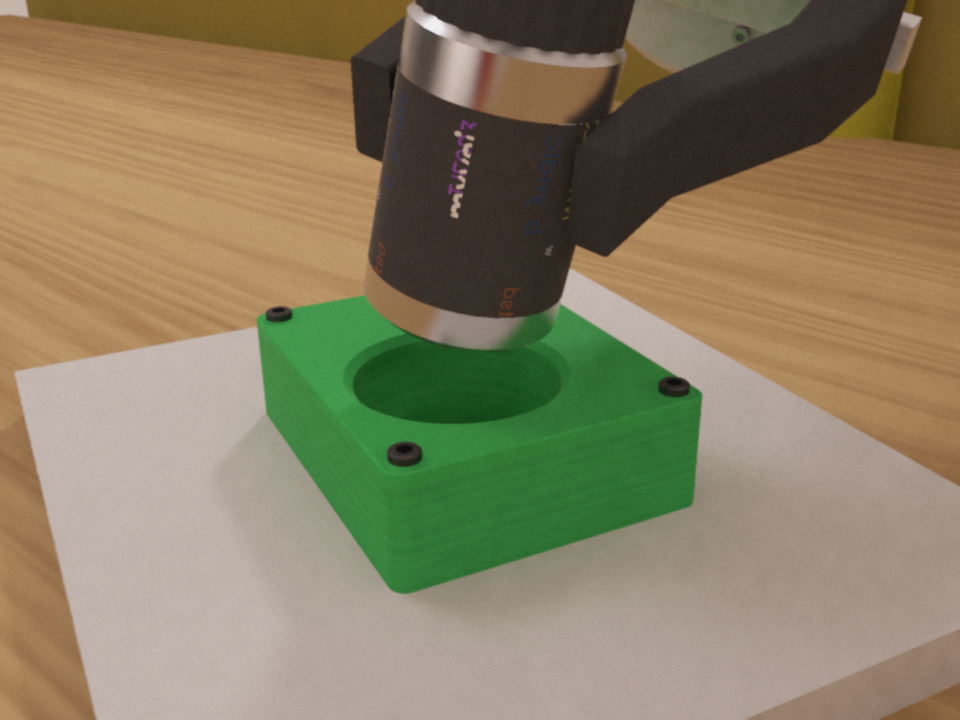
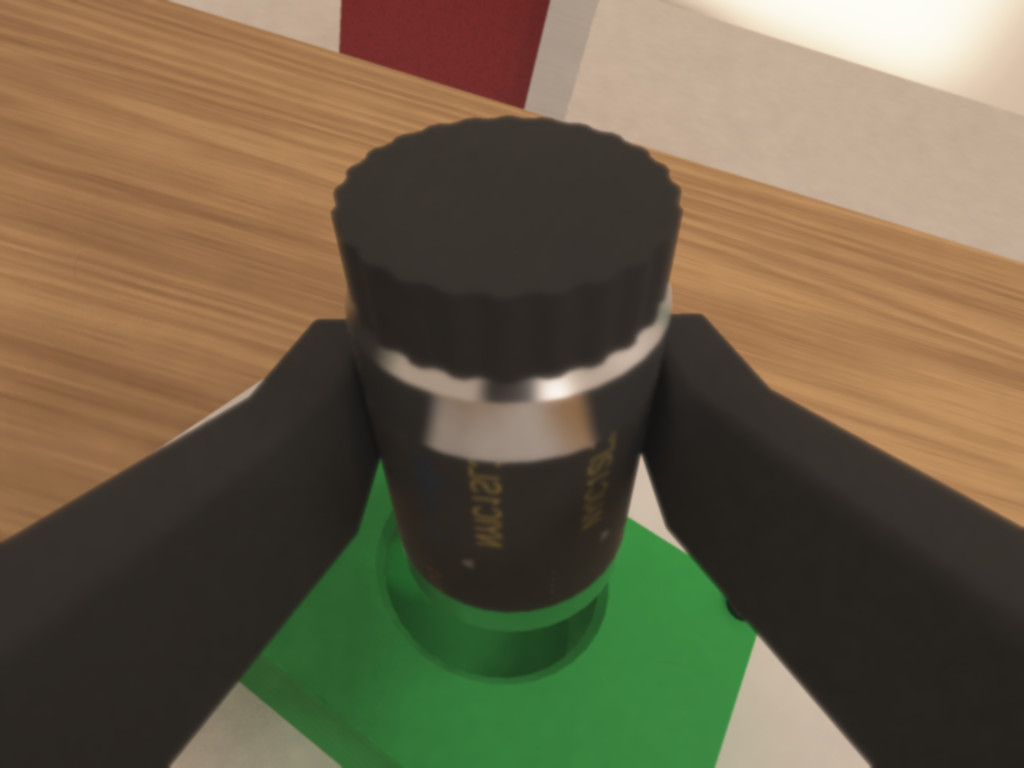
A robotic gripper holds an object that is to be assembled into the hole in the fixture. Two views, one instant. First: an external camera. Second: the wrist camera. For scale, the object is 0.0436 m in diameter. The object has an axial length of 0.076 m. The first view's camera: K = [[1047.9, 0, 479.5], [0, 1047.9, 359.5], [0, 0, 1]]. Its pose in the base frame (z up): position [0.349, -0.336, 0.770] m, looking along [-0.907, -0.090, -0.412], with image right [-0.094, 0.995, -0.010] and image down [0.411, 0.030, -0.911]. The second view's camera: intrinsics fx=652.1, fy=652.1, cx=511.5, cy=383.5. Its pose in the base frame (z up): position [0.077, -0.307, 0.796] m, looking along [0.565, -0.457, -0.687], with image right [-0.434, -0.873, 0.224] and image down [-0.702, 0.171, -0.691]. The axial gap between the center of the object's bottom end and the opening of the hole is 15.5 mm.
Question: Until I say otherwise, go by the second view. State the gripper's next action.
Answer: Tilt the object's top 12° to the right and 5° away from the viewer, pivoting on its leading end. Then guide it straight in.
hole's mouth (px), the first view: (457, 371)
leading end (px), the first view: (458, 305)
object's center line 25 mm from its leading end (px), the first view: (480, 203)
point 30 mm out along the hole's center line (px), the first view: (454, 245)
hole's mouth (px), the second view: (495, 562)
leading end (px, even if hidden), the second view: (512, 530)
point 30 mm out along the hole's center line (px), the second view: (528, 482)
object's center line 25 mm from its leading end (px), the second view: (511, 453)
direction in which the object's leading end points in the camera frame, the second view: [0.01, 0.70, 0.72]
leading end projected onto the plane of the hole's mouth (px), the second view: (496, 568)
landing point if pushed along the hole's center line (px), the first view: (460, 368)
